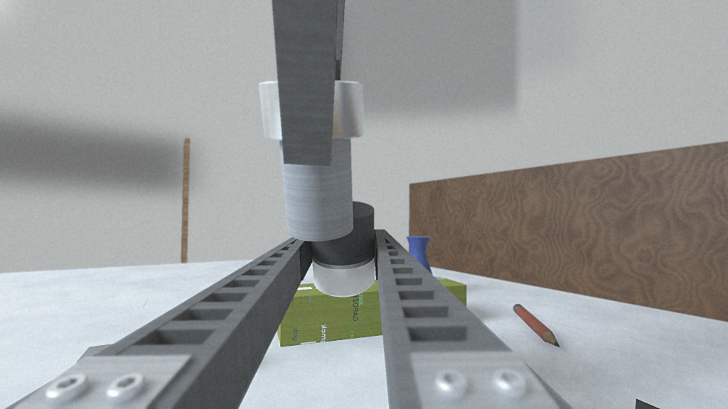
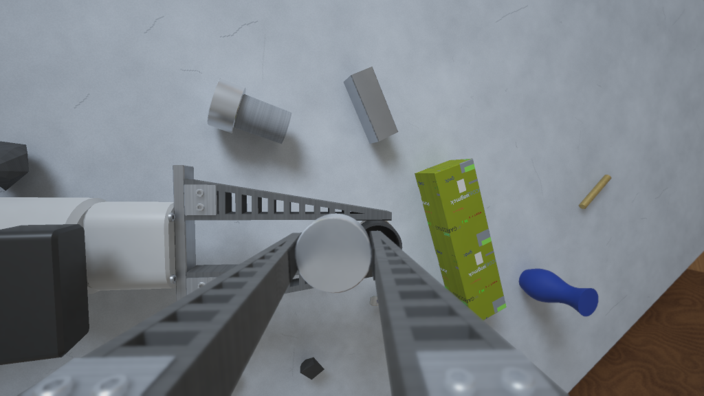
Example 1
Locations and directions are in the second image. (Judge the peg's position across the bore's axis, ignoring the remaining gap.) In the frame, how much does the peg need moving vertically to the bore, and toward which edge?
6 mm, toward the bottom edge
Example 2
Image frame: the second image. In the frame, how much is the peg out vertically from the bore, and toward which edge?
6 mm, toward the top edge
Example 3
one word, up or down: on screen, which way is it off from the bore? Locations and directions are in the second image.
up
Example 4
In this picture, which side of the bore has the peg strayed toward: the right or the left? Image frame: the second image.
It has strayed toward the left.
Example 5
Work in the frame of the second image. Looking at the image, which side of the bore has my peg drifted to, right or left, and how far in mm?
Left, 22 mm
